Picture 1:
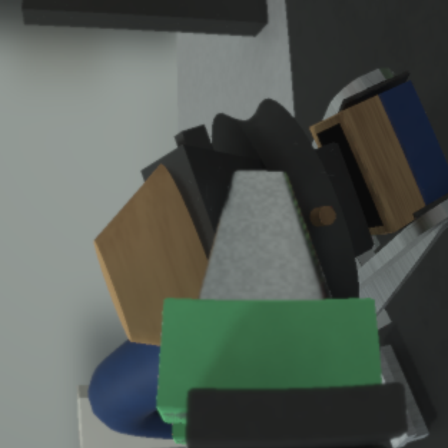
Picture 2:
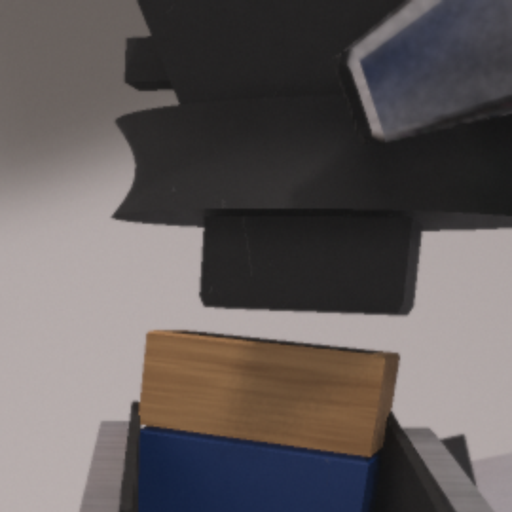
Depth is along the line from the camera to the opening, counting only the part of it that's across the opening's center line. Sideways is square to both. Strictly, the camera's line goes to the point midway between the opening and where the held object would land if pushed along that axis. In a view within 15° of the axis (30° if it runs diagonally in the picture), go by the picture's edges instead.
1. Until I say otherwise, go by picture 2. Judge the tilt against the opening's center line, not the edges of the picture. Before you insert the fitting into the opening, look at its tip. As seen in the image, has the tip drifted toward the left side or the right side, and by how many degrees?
The right side, 2.9 degrees

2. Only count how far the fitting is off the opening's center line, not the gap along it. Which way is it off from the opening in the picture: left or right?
Right

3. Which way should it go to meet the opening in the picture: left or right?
Left

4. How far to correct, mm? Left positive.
3.5 mm
